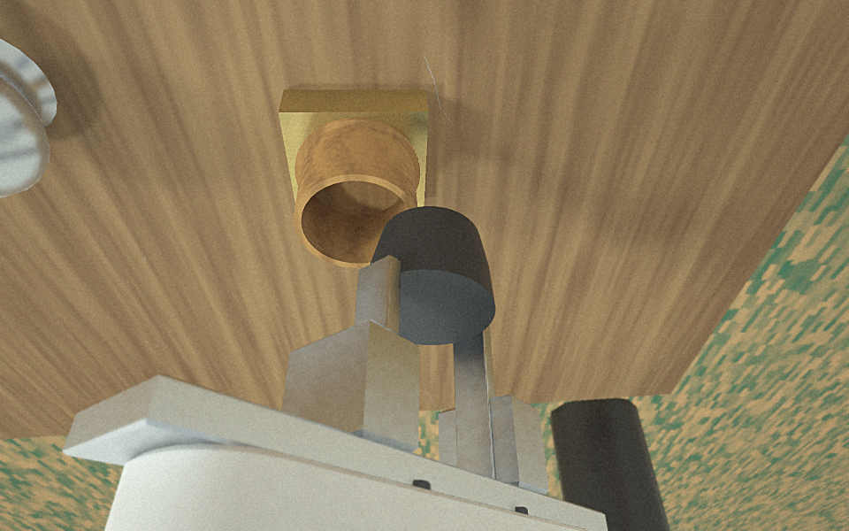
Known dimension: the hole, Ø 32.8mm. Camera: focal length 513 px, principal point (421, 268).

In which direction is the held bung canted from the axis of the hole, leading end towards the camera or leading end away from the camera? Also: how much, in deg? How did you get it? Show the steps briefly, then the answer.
If it were straight, the held bung would be seen about 44° from end-on
It's seen about 49° from end-on
Its tail end leans 49 - 44 = 5° away from the camera, so its leading end points towards the camera
So: towards, 5°
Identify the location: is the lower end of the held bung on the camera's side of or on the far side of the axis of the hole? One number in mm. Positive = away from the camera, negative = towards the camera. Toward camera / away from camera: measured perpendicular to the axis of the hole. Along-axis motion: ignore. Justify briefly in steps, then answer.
Leading end at (430, 241), hole at (357, 225)
Gap along the axis ≈ 11.5 mm
Pushed straight in, it lands at (427, 214)
Its miss has a component of 7.7 px towards the camera
Scale that way ≈ 2.54 px/mm
Offset = 7.7 / 2.54 = 3.0 mm
So: -3.0
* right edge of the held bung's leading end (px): (479, 243)
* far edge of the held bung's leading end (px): (429, 271)
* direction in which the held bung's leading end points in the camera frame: [0.04, -0.78, 0.62]
